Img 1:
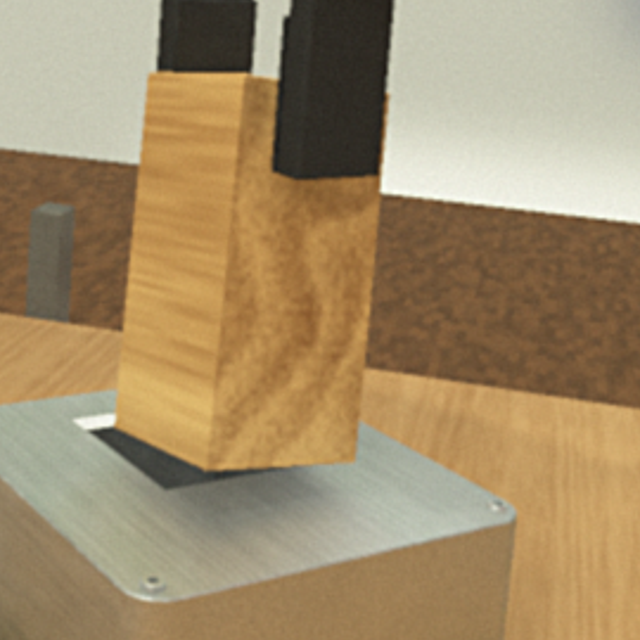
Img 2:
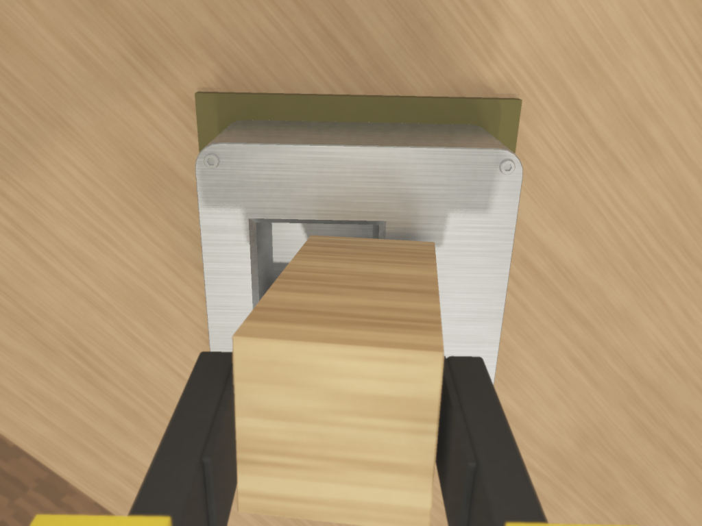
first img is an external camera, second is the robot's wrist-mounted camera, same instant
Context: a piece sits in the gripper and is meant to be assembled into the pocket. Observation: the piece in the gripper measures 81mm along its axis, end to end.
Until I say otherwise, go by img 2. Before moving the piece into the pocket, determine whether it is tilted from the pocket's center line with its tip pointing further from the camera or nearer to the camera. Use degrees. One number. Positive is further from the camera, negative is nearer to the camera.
+6
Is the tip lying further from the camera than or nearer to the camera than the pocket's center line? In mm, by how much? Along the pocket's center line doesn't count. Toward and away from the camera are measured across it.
Further, 2.2 mm
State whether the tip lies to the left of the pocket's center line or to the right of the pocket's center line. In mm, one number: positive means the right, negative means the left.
+17.2
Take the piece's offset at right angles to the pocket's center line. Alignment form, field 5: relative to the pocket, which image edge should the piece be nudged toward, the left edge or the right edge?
Left edge
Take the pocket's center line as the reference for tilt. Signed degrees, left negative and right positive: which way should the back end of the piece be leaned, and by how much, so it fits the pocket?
+7°
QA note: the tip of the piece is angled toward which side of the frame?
Right
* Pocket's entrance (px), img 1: (197, 439)
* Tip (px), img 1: (231, 445)
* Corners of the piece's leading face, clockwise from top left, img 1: (113, 427), (253, 423), (355, 463), (206, 471)
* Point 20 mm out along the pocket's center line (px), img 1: (203, 358)
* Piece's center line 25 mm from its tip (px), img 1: (242, 333)
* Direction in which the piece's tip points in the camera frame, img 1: [-0.10, 1.00, -0.01]
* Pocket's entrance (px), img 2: (317, 282)
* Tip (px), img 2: (369, 296)
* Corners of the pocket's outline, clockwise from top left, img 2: (255, 224), (379, 226), (374, 335), (259, 333)
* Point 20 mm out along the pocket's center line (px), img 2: (314, 310)
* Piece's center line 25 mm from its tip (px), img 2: (362, 326)
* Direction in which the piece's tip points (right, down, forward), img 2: [0.12, -0.28, 0.95]
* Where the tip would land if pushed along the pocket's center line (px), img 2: (369, 289)
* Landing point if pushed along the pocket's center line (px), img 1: (230, 468)
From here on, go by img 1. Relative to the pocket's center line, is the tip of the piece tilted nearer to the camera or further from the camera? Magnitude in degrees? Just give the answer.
Nearer, 9°
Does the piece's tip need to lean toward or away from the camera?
It needs to lean away from the camera.
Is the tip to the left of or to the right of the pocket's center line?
Right
